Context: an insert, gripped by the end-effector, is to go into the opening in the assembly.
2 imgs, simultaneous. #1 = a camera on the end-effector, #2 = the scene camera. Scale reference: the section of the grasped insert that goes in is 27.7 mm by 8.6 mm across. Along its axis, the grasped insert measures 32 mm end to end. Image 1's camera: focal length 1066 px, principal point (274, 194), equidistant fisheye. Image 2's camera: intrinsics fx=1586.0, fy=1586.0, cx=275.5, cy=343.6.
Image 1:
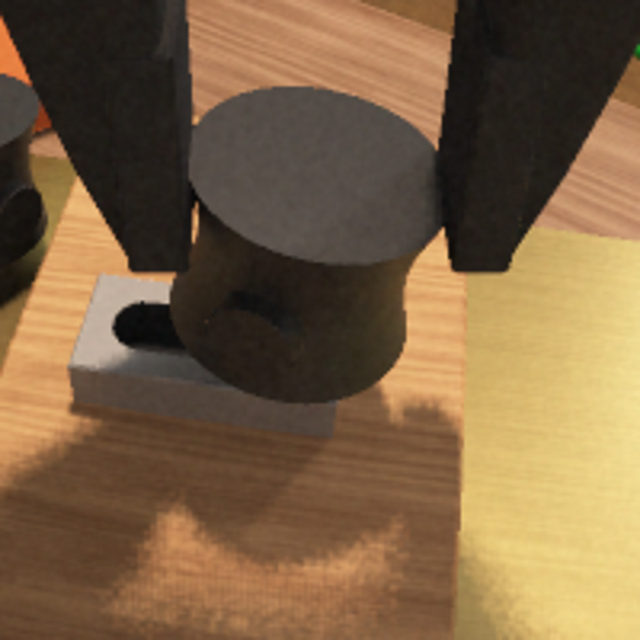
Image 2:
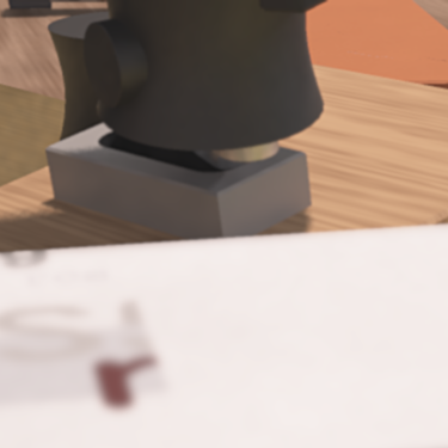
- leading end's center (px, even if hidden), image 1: (281, 343)
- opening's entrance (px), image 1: (211, 334)
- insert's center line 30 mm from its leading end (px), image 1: (319, 178)
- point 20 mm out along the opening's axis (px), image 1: (210, 232)
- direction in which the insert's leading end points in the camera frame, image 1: [-0.14, 0.74, 0.66]
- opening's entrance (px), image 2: (171, 148)
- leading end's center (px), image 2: (212, 153)
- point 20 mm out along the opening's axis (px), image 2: (151, 13)
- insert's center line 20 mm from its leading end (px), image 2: (207, 14)
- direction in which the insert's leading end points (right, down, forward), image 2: [0.01, 0.86, 0.51]
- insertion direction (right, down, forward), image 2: [0.11, 0.88, 0.46]
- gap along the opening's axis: 1.4 mm
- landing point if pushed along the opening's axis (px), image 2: (213, 163)
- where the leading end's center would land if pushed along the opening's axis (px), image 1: (281, 350)

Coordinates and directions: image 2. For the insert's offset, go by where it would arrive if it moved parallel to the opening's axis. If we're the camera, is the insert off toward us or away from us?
toward us

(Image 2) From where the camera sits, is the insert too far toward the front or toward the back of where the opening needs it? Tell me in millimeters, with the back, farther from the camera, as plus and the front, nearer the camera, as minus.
-8.1 mm

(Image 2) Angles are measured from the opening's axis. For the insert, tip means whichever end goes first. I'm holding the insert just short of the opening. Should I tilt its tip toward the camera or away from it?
Toward the camera.

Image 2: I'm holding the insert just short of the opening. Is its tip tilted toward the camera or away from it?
Away from the camera.

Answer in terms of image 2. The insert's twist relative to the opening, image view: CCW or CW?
CW

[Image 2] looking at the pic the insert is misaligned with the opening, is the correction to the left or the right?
to the left

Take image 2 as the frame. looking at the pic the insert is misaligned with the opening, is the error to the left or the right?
to the right

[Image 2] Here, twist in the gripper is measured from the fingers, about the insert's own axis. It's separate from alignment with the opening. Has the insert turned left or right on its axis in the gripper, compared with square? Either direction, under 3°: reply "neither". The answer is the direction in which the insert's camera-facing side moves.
left

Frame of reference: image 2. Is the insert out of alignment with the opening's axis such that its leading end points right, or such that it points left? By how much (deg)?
left, 5.2°

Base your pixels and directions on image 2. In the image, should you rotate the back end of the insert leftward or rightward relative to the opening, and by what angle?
Leftward, 5.2°

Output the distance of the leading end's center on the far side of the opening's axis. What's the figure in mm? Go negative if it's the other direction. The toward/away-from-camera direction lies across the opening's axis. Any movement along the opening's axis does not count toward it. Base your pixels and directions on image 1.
-2.4
